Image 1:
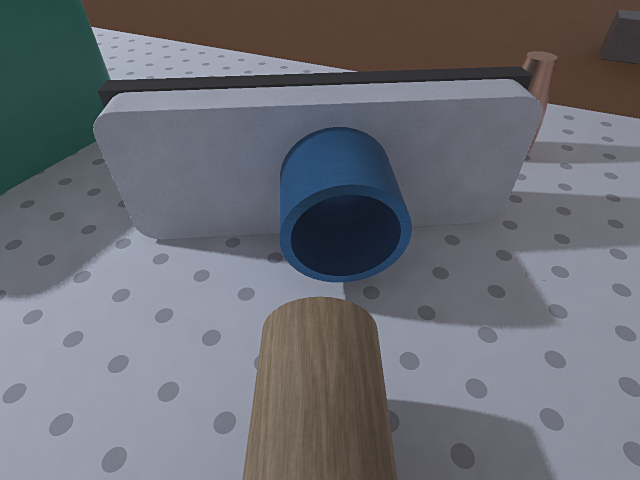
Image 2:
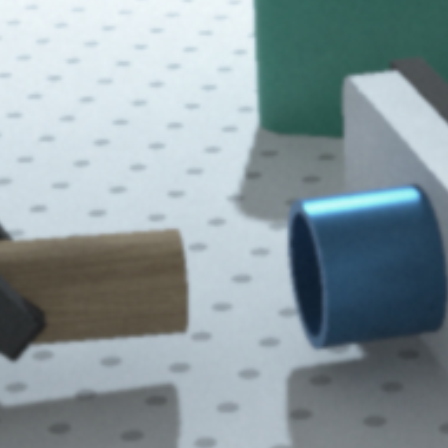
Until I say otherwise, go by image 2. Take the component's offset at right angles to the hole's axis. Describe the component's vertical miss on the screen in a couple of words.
Too far up
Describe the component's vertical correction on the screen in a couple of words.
Move it down
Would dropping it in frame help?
Yes
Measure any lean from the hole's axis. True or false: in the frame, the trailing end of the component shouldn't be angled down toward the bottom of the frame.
False
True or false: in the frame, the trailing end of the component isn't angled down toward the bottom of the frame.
True
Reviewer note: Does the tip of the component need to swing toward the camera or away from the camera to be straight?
The tip needs to swing 3° away from the camera.
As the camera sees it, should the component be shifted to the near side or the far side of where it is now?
the near side
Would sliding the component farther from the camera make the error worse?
Yes
